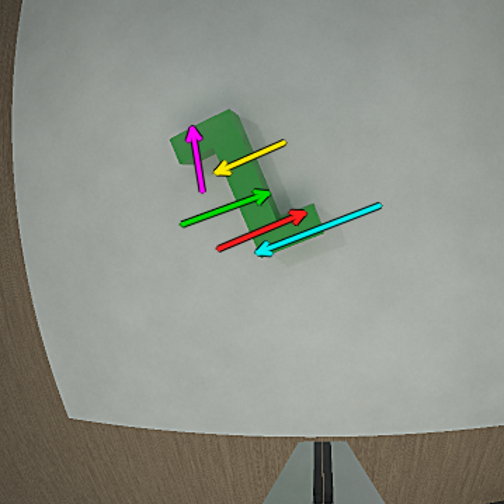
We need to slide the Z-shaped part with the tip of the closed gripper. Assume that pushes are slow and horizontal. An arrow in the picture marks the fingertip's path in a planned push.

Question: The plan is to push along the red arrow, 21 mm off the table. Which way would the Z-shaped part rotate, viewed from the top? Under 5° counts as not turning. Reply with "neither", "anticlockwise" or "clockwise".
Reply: anticlockwise
